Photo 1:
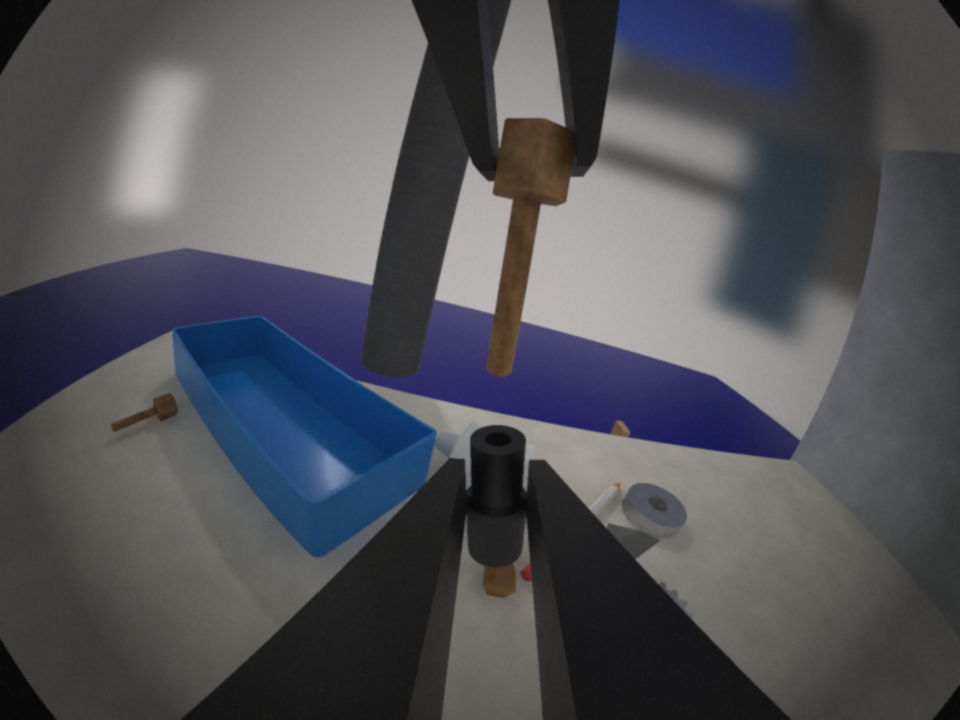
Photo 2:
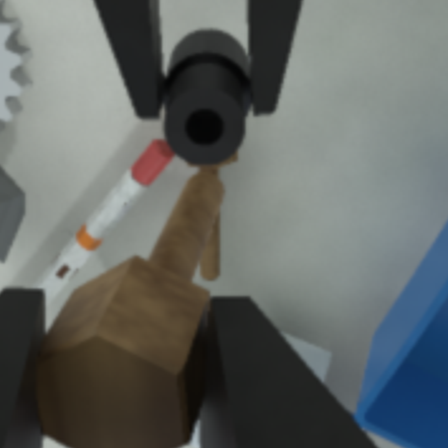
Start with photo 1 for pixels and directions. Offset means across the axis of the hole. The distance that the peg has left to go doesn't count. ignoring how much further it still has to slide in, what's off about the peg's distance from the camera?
it's too far

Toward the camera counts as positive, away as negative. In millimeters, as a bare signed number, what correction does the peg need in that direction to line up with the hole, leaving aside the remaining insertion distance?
4.6

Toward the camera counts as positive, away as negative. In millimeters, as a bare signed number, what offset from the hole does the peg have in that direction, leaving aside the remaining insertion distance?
-4.6

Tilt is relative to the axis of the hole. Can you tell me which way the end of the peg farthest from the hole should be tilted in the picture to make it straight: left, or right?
Left

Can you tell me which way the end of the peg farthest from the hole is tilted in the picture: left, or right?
Right
